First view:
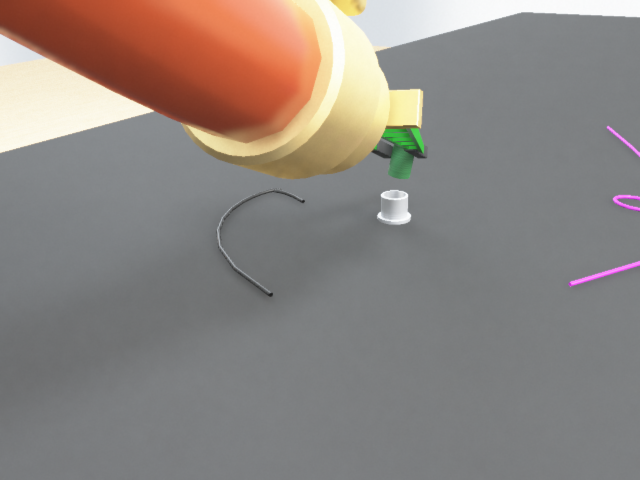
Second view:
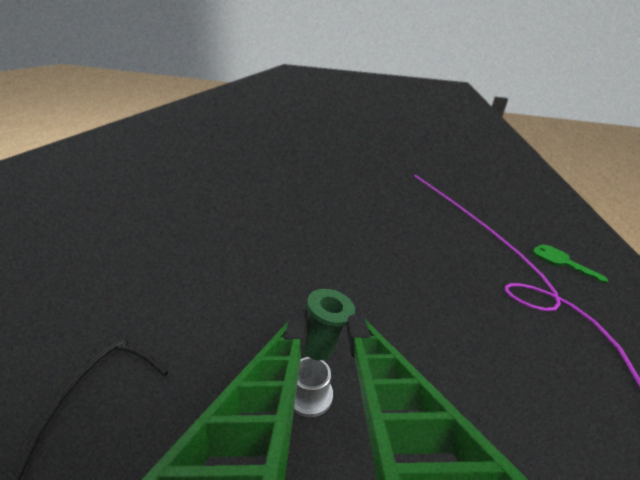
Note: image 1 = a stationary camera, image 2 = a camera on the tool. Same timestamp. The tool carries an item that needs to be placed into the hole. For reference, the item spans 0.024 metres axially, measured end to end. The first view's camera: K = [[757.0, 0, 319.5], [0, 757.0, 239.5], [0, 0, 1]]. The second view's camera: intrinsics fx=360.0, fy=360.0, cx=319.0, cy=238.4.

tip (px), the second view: [317, 347]
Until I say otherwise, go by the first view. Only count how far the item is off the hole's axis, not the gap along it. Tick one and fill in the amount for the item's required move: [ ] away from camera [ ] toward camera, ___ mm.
Toward camera, 2 mm
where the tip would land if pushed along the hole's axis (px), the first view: [398, 193]
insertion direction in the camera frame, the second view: [-0.07, 0.85, 0.53]
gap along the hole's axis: 12 mm
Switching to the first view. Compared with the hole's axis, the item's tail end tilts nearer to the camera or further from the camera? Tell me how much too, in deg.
nearer, 2 degrees
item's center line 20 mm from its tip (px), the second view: [329, 311]
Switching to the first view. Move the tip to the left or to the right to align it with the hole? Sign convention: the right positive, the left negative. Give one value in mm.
-2
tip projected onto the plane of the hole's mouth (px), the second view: [315, 366]
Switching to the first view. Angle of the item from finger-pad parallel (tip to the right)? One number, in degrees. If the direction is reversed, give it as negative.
-16
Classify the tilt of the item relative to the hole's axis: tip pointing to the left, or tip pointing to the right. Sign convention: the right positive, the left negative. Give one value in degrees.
-10
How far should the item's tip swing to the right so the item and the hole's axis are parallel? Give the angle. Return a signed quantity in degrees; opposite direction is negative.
10
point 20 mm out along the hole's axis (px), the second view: [314, 339]
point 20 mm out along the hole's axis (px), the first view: [395, 163]
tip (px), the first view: [398, 175]
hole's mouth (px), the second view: [311, 372]
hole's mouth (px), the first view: [394, 194]
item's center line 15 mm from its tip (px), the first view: [403, 152]
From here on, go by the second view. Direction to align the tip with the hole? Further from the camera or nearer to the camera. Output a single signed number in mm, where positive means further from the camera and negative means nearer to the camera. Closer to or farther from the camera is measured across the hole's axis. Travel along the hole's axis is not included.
-3
